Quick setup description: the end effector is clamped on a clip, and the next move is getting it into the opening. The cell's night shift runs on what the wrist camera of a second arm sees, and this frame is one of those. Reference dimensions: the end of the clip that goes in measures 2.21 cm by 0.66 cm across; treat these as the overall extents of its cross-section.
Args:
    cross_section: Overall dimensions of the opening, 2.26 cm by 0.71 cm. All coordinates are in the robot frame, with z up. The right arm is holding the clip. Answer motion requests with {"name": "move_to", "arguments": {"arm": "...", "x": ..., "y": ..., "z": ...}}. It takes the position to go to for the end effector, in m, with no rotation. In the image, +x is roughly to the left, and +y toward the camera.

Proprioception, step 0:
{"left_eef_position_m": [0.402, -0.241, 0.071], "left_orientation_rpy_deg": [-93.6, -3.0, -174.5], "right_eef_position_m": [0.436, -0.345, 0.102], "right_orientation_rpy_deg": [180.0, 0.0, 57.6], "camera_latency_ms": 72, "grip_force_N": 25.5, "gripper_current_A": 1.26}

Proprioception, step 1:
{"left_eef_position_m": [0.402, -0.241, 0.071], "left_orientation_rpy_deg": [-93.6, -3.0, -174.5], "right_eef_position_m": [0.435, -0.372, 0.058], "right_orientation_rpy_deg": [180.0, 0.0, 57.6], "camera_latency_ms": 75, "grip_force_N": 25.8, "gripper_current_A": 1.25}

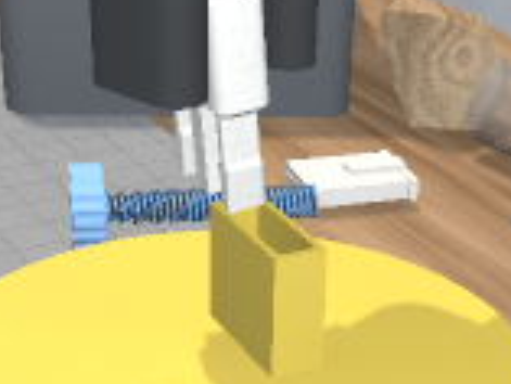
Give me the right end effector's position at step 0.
[0.436, -0.345, 0.102]
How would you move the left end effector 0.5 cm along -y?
{"name": "move_to", "arguments": {"arm": "left", "x": 0.402, "y": -0.246, "z": 0.071}}
